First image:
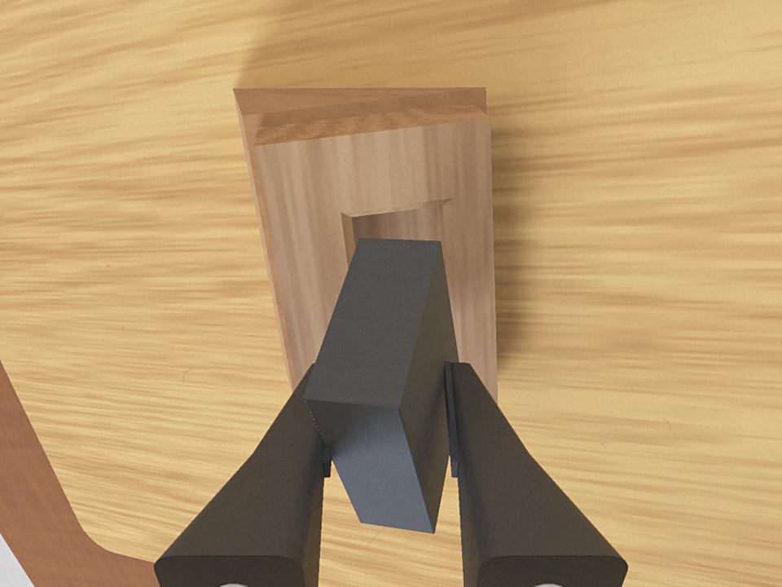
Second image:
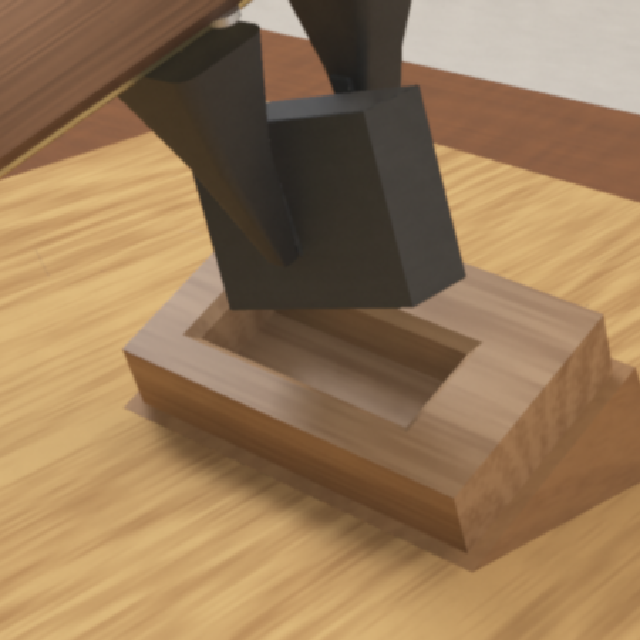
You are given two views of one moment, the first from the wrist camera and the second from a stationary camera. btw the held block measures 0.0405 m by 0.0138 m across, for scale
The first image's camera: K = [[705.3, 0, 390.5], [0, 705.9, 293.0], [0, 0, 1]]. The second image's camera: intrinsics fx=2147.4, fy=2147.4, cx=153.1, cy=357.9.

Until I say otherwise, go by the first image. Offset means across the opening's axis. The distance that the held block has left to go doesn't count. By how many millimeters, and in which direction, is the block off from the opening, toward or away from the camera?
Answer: 7.2 mm toward the camera
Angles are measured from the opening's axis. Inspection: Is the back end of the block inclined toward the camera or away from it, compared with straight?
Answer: The back end is inclined 19° away from the camera.
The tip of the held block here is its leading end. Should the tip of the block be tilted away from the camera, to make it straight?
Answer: Yes
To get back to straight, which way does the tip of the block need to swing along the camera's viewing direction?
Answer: Away from the camera
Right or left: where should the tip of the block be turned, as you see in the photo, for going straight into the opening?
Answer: left
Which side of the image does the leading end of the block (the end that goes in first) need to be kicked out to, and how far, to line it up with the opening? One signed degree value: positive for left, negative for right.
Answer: 24°
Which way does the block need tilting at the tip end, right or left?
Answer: Left
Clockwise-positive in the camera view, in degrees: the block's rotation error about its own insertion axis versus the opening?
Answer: -3°
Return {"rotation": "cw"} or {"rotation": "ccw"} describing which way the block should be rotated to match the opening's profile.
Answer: {"rotation": "cw"}
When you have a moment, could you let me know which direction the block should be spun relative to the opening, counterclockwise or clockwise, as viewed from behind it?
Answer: Clockwise
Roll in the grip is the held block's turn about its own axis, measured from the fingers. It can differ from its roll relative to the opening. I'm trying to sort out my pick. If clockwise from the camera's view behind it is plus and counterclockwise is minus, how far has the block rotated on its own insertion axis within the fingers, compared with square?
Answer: -10°
